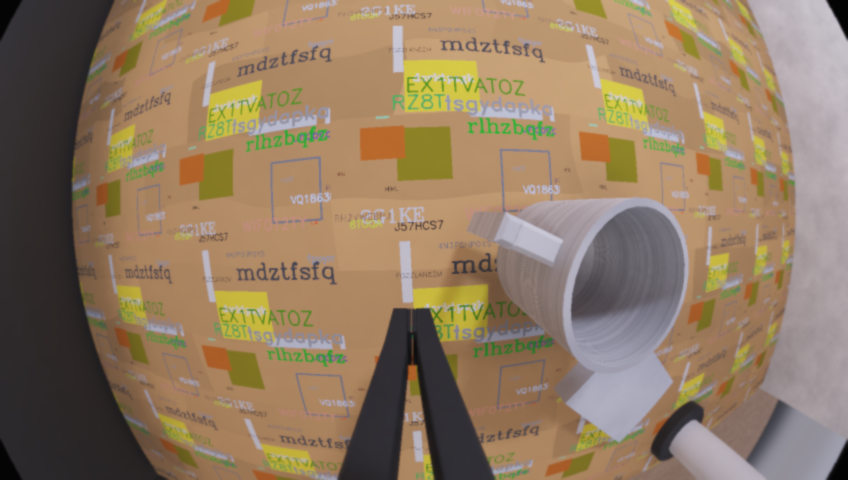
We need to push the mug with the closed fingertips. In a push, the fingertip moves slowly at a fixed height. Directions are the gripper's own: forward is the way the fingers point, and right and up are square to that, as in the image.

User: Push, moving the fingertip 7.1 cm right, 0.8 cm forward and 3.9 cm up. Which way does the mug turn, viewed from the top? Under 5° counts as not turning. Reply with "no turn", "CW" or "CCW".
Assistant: CW
